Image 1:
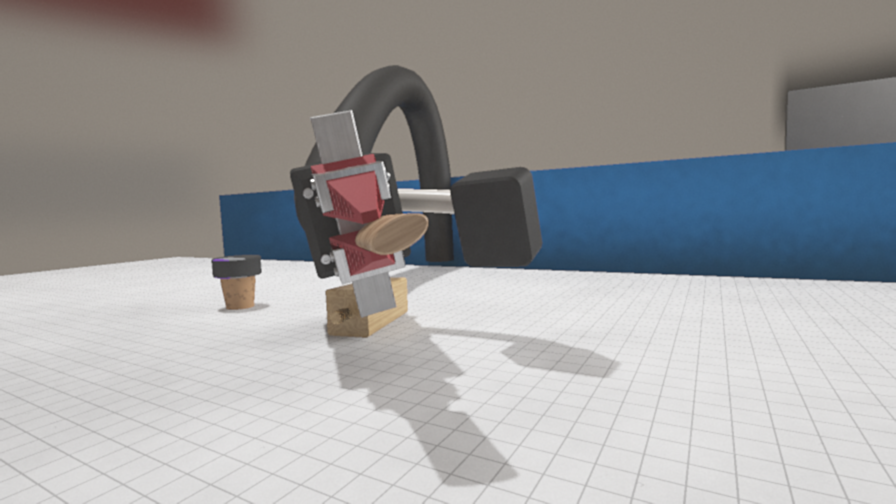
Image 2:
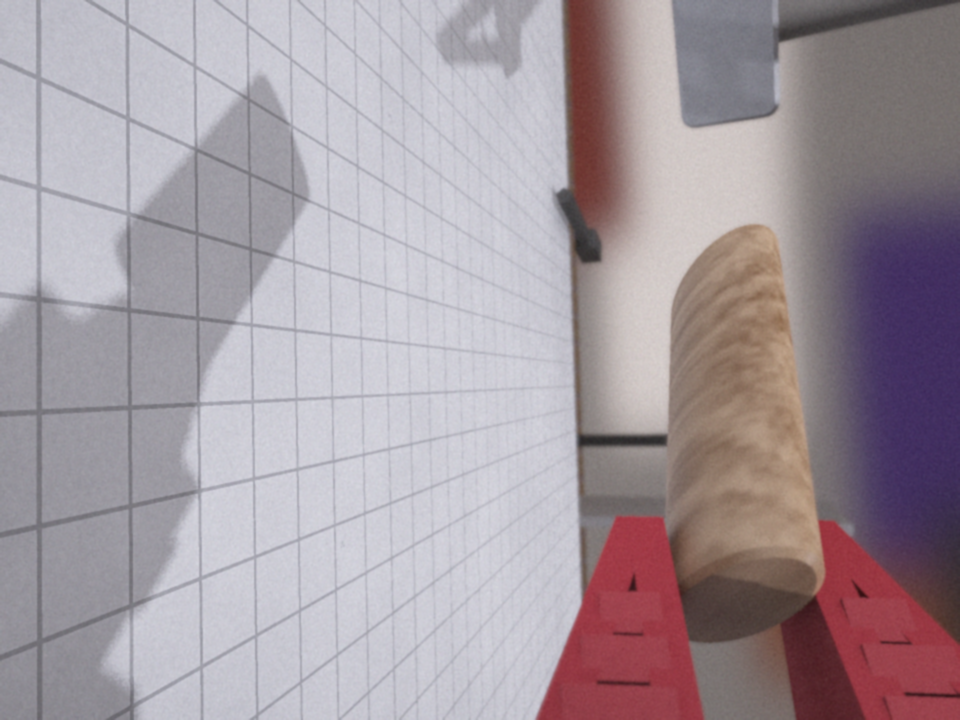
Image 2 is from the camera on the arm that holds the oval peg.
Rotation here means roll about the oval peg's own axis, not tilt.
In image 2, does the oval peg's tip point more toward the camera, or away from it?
Away
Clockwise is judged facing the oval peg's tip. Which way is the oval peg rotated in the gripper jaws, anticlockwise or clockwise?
Anticlockwise
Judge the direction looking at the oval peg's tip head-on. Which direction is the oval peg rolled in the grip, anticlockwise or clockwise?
Anticlockwise
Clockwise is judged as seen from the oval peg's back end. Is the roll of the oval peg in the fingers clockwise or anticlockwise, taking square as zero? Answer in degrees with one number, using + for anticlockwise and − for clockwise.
-14.6
